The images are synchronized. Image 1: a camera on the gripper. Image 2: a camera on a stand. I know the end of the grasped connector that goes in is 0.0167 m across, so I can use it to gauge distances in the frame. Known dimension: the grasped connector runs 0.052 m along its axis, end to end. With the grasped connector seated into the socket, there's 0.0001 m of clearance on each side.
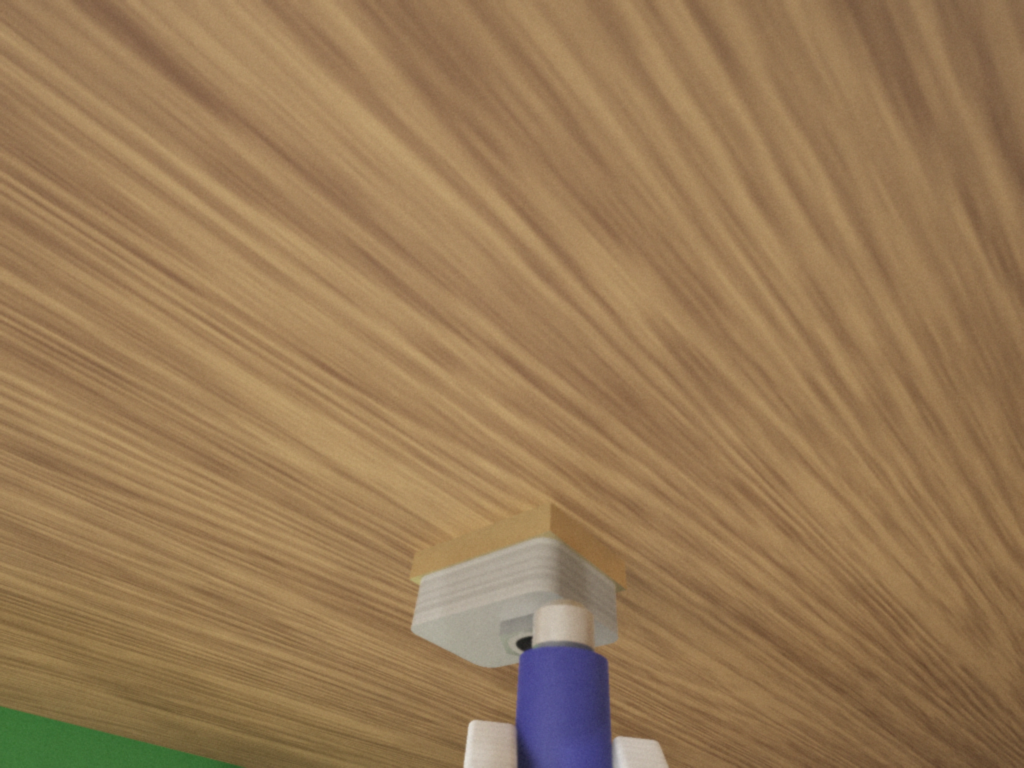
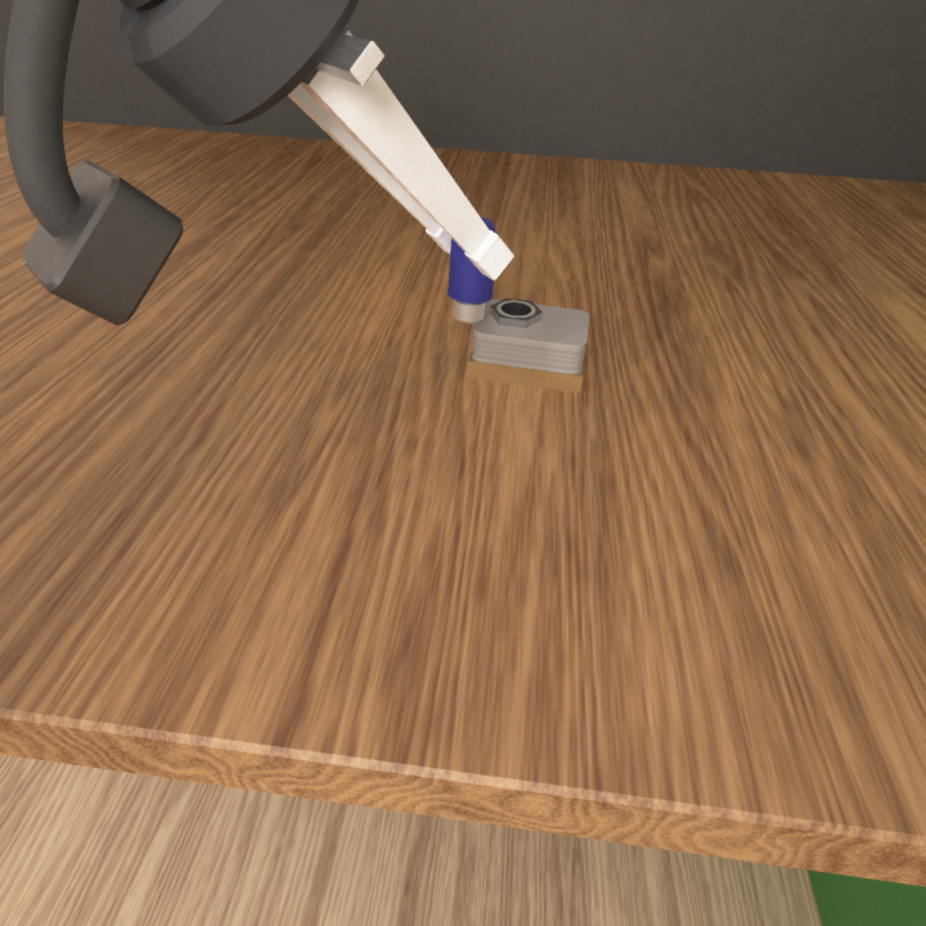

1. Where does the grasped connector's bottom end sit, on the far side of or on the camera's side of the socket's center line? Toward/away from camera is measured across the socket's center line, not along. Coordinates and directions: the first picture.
camera's side
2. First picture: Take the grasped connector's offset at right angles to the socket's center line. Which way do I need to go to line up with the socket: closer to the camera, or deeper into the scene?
Deeper into the scene.
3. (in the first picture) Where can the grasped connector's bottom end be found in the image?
(563, 607)
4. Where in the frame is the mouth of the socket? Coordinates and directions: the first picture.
(541, 645)
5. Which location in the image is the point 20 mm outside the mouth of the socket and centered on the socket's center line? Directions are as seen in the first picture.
(539, 716)
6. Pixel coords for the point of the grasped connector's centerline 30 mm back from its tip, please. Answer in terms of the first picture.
(562, 731)
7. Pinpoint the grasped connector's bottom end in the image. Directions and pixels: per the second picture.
(467, 319)
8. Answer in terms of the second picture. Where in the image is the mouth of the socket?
(516, 309)
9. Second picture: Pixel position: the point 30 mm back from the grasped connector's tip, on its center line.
(472, 264)
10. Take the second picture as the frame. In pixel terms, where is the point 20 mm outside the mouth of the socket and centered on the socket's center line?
(519, 274)
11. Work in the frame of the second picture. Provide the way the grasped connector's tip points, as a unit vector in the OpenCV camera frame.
[-0.08, 0.80, 0.59]
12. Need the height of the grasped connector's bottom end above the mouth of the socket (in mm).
0.5 mm
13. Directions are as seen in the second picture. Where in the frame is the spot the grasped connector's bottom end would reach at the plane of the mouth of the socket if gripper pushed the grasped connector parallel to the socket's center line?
(467, 320)
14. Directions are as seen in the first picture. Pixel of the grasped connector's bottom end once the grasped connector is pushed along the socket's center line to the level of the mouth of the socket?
(563, 605)
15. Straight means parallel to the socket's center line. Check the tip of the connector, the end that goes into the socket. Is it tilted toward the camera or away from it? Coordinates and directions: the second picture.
Toward the camera
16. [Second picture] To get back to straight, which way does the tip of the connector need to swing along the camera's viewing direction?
Away from the camera
